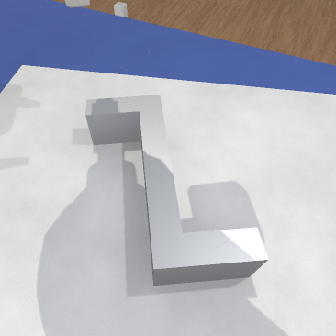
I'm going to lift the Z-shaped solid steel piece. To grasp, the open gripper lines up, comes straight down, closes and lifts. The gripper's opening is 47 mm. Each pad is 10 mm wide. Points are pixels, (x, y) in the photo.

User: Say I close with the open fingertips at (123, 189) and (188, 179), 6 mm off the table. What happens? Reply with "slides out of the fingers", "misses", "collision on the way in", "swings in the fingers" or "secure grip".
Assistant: secure grip
